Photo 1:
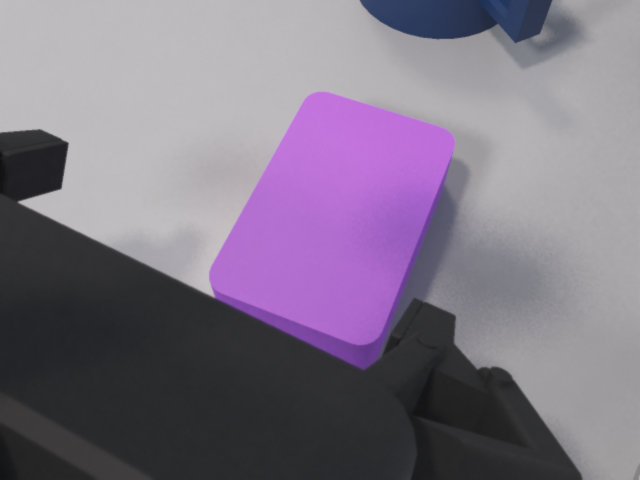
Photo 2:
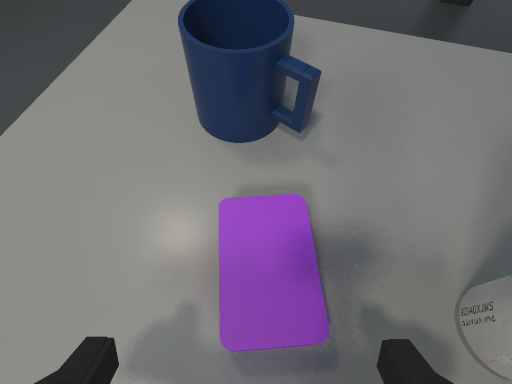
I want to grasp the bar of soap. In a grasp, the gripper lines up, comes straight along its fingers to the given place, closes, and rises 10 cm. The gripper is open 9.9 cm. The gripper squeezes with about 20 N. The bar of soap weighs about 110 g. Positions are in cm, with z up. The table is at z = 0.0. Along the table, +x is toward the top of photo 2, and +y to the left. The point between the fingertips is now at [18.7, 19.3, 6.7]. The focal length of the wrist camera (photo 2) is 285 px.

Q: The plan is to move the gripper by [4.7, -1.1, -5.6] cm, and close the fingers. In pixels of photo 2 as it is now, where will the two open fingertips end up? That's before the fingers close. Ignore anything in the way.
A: [188, 267] and [344, 269]

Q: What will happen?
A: It's held firmly, and lifts cleanly.
